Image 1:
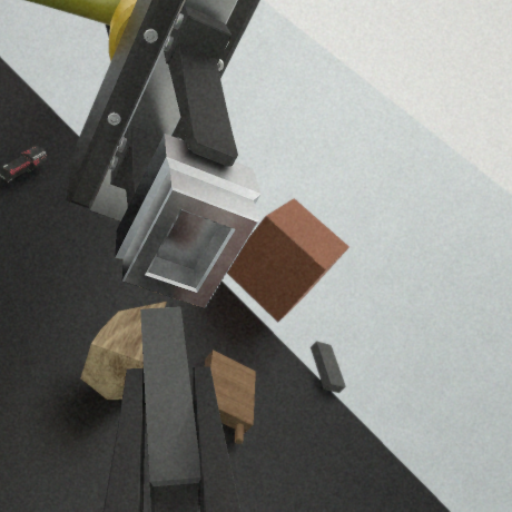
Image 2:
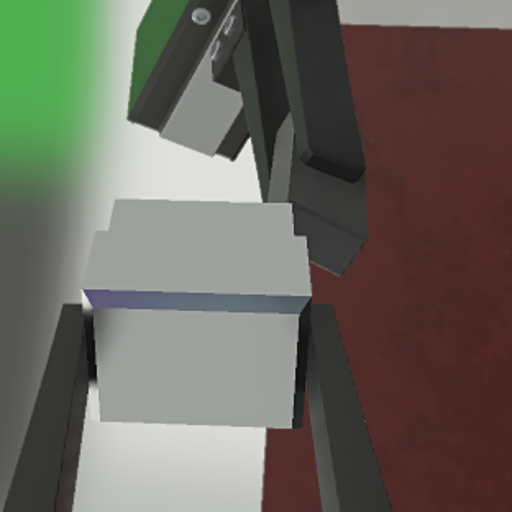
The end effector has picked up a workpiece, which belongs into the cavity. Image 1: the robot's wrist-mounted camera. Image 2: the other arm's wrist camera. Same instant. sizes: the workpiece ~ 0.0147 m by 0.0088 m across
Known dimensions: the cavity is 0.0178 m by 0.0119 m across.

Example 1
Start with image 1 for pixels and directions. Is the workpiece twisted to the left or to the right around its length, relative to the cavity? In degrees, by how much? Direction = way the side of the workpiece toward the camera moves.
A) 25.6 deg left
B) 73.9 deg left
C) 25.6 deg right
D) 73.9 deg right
A
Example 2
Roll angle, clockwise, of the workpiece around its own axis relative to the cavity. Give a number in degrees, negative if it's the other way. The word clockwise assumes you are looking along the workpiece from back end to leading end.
-25.6
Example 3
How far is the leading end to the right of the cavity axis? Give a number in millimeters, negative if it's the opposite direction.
-7.5
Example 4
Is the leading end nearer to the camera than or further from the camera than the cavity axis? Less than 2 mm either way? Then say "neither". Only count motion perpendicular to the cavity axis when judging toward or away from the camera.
further
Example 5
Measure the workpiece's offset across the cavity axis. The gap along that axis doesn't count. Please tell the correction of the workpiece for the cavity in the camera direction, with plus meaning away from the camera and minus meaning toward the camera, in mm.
-16.3 mm
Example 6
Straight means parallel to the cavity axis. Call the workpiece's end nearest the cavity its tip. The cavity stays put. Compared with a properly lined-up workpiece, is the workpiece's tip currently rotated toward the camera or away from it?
The tip is rotated 7.1° toward the camera.
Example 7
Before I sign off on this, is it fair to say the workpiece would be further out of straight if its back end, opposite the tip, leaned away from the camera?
Yes
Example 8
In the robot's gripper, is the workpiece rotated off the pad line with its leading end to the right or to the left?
left
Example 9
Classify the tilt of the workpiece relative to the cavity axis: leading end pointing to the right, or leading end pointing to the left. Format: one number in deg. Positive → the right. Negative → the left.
-1.8
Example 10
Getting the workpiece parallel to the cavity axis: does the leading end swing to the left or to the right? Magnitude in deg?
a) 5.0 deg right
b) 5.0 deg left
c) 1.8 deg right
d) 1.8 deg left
c
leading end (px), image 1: [161, 328]
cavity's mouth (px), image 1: [189, 252]
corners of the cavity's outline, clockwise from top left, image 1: [182, 211], [231, 230], [196, 290], [148, 273]
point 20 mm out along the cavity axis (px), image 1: [196, 313]
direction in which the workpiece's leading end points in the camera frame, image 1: [-0.08, -0.59, 0.80]
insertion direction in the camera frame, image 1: [-0.04, -0.49, 0.87]
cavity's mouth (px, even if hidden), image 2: [202, 253]
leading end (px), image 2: [315, 240]
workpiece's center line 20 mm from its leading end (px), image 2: [317, 179]
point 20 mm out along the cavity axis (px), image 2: [207, 180]
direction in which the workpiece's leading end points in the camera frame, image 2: [-0.14, 0.36, -0.92]
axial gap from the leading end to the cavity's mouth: 5.5 mm
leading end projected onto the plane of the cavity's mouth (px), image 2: [317, 262]
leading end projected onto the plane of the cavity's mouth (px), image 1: [160, 311]
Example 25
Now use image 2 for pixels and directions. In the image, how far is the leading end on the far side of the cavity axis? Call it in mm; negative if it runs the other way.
1.9
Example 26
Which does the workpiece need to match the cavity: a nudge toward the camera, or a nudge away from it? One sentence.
It needs a nudge toward the camera.
